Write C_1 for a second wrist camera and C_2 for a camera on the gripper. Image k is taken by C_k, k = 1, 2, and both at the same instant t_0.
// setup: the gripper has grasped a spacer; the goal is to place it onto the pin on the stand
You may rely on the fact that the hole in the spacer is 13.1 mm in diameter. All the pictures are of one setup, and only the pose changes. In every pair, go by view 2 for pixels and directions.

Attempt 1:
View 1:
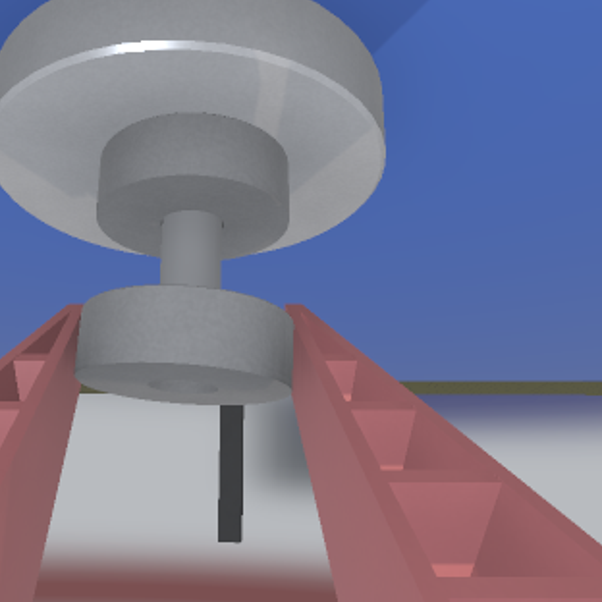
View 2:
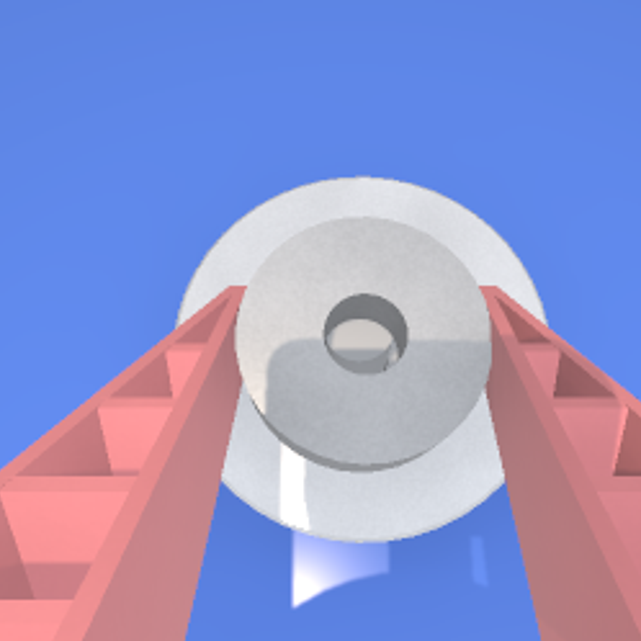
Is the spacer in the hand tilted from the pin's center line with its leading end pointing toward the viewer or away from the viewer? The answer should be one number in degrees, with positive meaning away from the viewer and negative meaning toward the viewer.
0

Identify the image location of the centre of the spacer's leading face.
(360, 355)

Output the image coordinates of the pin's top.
(358, 327)

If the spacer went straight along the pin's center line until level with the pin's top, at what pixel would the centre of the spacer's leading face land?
(360, 356)

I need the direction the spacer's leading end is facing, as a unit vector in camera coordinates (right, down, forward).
[-0.07, 0.29, 0.95]

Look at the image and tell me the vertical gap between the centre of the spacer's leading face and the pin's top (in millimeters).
0.9 mm

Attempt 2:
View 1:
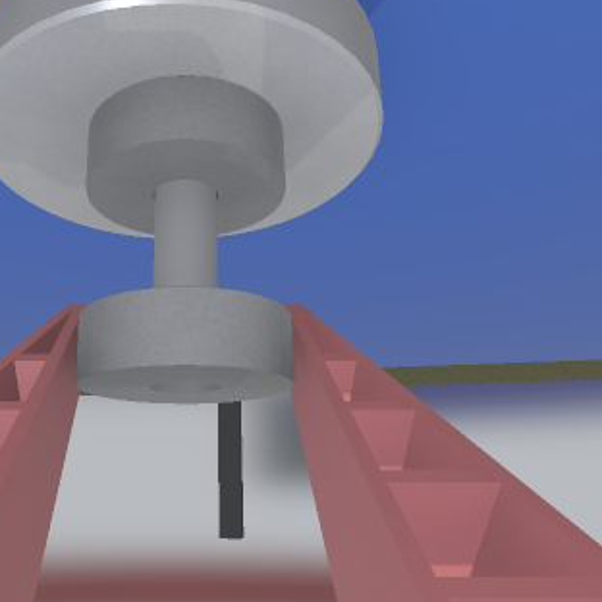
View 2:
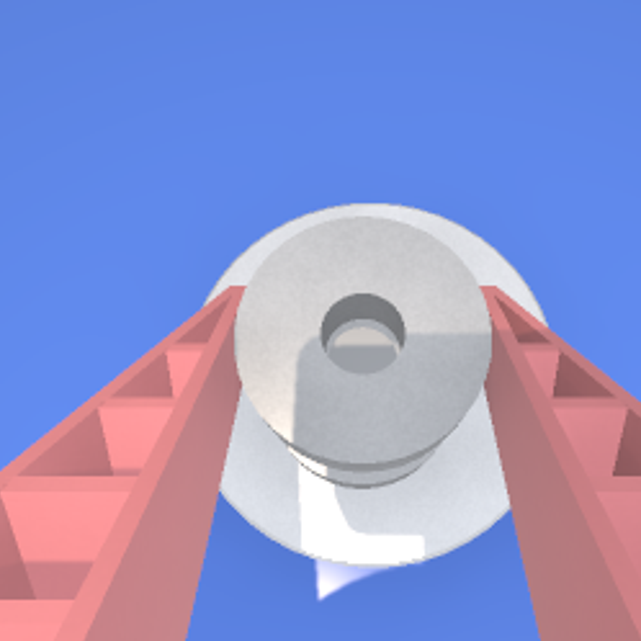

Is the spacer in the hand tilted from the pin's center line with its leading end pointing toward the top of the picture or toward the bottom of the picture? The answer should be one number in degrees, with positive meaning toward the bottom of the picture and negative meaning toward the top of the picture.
0

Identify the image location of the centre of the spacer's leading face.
(362, 355)

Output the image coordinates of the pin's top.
(362, 360)

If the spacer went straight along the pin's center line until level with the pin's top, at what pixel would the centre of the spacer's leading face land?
(362, 362)

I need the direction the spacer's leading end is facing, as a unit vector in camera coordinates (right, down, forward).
[0.00, 0.30, 0.95]

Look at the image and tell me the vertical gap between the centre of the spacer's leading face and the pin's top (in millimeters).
4.8 mm
